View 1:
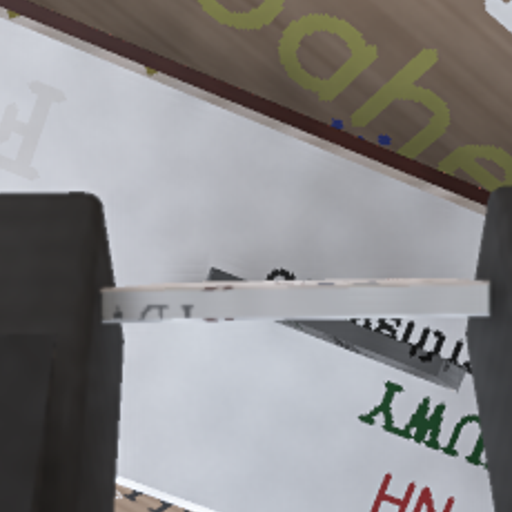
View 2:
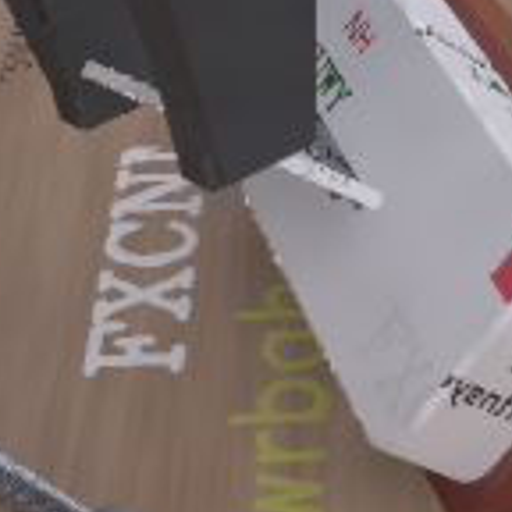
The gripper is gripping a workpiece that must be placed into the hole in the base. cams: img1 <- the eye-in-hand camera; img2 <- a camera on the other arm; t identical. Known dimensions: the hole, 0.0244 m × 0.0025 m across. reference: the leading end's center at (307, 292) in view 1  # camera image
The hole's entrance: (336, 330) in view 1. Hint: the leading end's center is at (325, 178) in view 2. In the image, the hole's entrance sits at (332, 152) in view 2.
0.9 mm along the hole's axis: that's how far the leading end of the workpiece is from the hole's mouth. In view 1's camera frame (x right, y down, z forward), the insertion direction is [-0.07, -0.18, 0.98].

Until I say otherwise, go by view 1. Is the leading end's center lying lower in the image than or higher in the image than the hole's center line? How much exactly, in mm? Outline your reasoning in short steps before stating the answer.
Leading end at (307, 292), hole at (336, 330)
Gap along the axis ≈ 0.9 mm
Pushed straight in, it lands at (307, 291)
Its miss has a component of 38.7 px up in the image
Scale that way ≈ 11.44 px/mm
Offset = 38.7 / 11.44 = 3.4 mm
=> higher, 3.4 mm
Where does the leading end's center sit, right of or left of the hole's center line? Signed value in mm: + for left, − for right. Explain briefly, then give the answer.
Leading end at (307, 292), hole at (336, 330)
Gap along the axis ≈ 0.9 mm
Pushed straight in, it lands at (307, 291)
Its miss has a component of 29.2 px left
Scale that way ≈ 11.36 px/mm
Offset = 29.2 / 11.36 = 2.6 mm
=> +2.6
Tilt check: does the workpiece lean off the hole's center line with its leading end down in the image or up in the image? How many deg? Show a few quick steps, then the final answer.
Leading end at (307, 292)
30 mm back along its center line: (295, 301)
If it were straight, that would be at (327, 312)
The difference has a component of 11.0 px up in the image
At about 15.98 px/mm, that's 11.0 / 15.98 = 0.7 mm
Its tail end leans asin(0.7 / 30) = 1° that way, so its leading end points down in the image
=> down, 1°
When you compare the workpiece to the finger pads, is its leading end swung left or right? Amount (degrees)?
right, 4°
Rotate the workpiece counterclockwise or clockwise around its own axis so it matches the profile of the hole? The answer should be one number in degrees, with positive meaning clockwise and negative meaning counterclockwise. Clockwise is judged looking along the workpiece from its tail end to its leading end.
+22
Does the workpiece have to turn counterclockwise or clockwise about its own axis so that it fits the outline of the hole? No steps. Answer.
clockwise
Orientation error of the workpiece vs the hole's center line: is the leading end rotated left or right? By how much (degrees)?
right, 4°
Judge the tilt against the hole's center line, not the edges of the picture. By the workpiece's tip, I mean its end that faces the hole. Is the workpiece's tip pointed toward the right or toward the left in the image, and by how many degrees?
Toward the right, 4°
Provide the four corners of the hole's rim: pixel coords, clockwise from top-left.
(211, 266), (467, 367), (457, 392), (201, 293)
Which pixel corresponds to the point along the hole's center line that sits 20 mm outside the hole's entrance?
(354, 350)
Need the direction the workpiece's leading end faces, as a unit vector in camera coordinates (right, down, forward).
[0.00, -0.16, 0.99]
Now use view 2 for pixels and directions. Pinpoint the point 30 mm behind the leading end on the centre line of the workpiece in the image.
(147, 94)
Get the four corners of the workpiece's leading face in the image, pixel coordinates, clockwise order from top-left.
(276, 147), (384, 194), (377, 210), (269, 162)
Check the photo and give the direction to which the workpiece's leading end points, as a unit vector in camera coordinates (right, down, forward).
[0.61, 0.43, 0.67]
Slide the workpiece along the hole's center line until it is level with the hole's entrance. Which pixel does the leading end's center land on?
(330, 180)
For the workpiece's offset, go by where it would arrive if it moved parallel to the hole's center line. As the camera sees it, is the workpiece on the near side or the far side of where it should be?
the near side
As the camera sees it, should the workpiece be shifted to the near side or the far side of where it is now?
the far side
